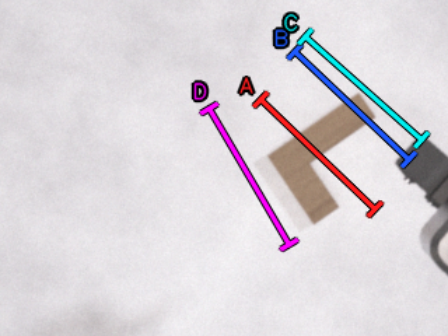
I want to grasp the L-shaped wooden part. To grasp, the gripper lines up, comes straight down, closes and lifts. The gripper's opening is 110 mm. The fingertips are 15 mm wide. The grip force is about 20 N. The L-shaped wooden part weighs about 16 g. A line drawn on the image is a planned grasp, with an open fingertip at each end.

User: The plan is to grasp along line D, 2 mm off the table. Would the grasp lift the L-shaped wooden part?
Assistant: No
